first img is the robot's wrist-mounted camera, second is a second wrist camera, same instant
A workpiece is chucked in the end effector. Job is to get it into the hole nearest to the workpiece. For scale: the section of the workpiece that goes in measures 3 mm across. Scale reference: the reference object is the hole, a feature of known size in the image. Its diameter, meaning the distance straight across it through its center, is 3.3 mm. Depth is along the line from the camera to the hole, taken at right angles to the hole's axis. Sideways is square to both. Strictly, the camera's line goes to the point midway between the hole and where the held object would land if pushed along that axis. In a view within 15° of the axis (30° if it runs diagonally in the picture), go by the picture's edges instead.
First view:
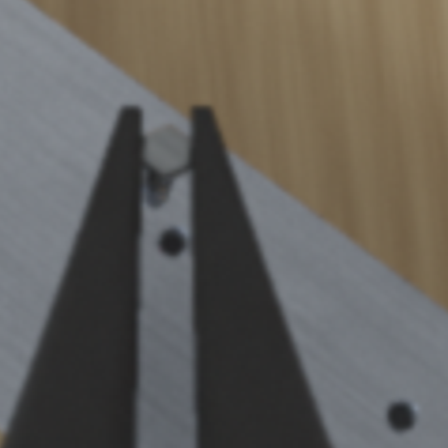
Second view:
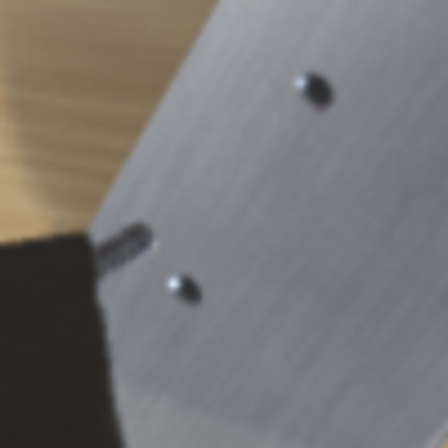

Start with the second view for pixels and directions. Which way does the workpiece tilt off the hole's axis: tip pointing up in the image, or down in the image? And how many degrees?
down, 4°
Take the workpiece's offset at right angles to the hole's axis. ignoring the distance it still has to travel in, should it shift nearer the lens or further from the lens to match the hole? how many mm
nearer the lens, 1.6 mm
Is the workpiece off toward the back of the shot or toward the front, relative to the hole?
Toward the back
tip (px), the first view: [154, 195]
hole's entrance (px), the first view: [172, 241]
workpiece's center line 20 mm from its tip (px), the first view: [166, 151]
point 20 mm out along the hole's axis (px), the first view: [173, 211]
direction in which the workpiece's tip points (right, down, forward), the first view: [-0.07, 0.40, 0.91]
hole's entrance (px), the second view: [315, 91]
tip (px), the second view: [143, 236]
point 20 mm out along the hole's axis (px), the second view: [192, 180]
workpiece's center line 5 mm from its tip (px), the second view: [106, 258]
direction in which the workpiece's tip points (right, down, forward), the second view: [0.67, -0.27, 0.69]
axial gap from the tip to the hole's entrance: 27.2 mm
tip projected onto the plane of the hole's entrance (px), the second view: [314, 110]
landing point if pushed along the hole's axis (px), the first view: [155, 238]
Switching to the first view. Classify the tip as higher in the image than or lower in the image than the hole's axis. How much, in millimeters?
higher, 0.4 mm
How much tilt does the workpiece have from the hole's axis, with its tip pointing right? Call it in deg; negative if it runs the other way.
-4
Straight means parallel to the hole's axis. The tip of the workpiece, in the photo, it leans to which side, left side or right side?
left
